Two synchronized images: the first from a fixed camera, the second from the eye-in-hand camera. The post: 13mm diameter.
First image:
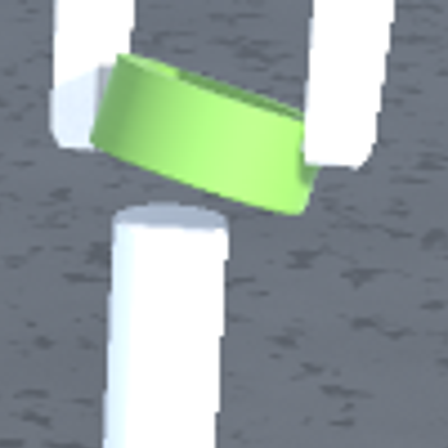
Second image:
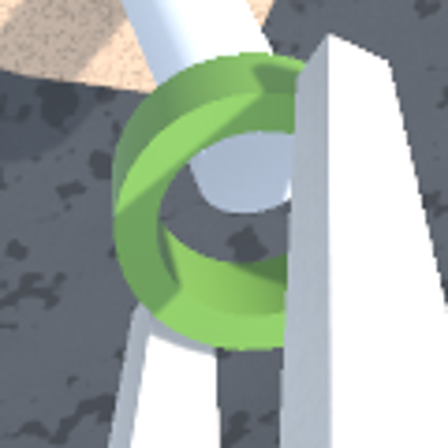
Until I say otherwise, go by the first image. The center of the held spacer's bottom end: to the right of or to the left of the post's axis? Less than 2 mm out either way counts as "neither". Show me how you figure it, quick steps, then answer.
Leading end at [195, 177], post at [170, 219]
Gap along the axis ≈ 4.3 mm
Pushed straight on, it lands at [193, 214]
Its miss has a component of 22.0 px to the right
Scale that way ≈ 8.69 px/mm
Offset = 22.0 / 8.69 = 2.5 mm
Final answer: Right
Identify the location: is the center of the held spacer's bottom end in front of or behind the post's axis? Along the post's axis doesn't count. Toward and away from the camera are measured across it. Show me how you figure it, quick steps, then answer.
The first image: leading end at [195, 177], post at [170, 219]
The second image: leading end at [247, 178], post at [259, 164]
Let g be the gap along the axis, d the offset away from the first image's camera, and s the offset to the right in the first image
s ≈ 2.5 mm
In the first image it looks 4.9 mm out along the axis: 0.96 g + 0.27 d = 4.9
In the second image it looks -1.6 mm across the axis (right is positive): -0.94 d + 0.33 s = -1.6
Solving: g = 4.4 mm, d = 2.6 mm
Final answer: Behind
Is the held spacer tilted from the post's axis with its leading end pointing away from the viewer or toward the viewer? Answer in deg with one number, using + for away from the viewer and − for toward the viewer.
-10
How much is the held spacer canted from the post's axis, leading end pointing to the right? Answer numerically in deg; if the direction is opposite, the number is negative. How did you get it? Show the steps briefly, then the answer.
Leading end at [195, 177]
10 mm back along its center line: [224, 93]
If it were straight, that would be at [199, 91]
The difference has a component of 24.5 px to the right
At about 8.78 px/mm, that's 24.5 / 8.78 = 2.8 mm
Its back end leans asin(2.8 / 10) = 16° that way, so its leading end points to the left
Final answer: -16
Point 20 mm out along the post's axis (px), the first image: [179, 45]
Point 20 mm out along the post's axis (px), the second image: [325, 303]
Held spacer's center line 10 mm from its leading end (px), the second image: [259, 224]
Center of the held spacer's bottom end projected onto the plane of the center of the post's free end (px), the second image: [234, 150]
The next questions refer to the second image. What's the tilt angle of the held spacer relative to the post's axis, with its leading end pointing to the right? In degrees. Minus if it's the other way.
4
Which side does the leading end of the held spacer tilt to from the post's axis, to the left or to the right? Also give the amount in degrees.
4° right
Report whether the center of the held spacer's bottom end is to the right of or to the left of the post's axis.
Left
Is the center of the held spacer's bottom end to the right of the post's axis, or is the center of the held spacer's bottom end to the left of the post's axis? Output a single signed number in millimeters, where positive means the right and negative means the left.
-1.6
